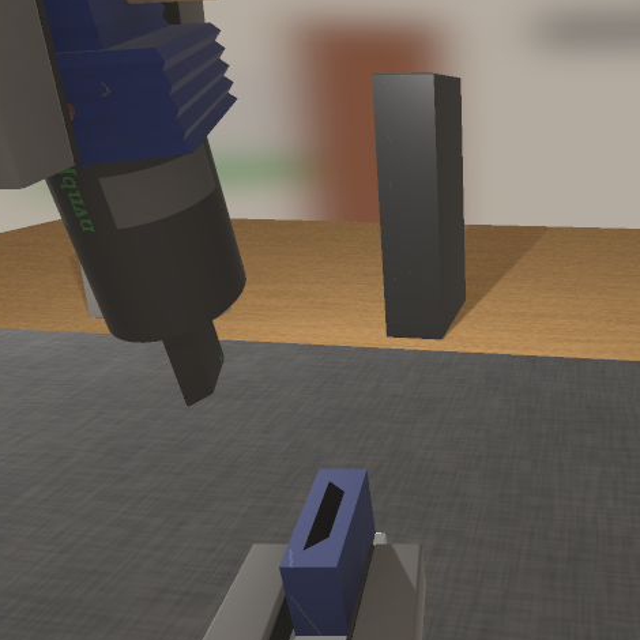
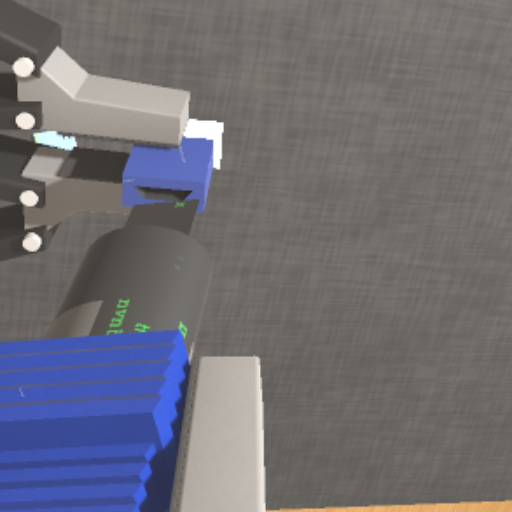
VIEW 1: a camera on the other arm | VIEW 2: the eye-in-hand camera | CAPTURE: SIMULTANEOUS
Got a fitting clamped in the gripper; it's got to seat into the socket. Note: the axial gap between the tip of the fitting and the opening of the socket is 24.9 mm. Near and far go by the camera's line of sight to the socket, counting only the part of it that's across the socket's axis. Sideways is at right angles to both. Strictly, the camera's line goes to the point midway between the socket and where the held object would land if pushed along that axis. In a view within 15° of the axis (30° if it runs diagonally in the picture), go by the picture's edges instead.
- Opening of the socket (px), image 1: (326, 513)
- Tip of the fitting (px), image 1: (208, 377)
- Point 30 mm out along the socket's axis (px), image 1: (301, 372)
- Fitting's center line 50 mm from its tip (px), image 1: (103, 70)
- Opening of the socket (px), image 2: (163, 194)
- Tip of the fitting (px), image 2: (168, 208)
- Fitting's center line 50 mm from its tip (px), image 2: (81, 449)
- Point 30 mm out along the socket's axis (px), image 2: (134, 294)
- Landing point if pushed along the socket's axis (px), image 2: (188, 134)
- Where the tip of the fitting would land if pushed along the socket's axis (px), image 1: (237, 488)
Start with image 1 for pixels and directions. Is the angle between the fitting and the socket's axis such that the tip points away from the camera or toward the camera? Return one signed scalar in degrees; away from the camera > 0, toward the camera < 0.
2
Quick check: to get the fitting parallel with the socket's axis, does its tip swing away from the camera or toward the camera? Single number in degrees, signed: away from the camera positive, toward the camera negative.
-2
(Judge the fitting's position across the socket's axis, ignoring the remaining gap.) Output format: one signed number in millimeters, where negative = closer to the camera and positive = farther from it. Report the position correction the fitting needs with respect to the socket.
-13.6
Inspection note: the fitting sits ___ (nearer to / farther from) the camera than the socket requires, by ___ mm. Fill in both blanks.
Farther from, 13.6 mm
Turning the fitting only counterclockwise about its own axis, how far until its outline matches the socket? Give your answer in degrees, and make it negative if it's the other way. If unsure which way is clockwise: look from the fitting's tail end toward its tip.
-14
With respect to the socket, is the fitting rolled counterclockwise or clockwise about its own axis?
Counterclockwise
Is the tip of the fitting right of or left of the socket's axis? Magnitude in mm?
Left, 13.1 mm
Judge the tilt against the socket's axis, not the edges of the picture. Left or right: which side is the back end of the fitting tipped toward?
Left
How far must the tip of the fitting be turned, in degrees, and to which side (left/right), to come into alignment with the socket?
3 degrees, left
